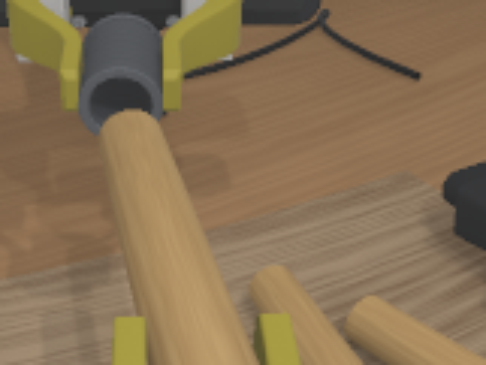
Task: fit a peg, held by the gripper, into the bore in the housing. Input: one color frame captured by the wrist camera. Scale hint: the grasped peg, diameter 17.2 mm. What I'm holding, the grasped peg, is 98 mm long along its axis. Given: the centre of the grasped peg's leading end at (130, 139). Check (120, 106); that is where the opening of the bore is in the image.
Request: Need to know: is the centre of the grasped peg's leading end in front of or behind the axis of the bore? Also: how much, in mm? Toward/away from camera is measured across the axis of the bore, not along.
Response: 3.2 mm behind

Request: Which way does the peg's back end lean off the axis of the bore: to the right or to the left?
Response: Right

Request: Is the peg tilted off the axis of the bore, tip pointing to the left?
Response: Yes

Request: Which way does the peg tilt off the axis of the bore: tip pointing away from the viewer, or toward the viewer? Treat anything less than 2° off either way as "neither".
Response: Away
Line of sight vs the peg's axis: 26.7°
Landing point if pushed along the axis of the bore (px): (131, 117)
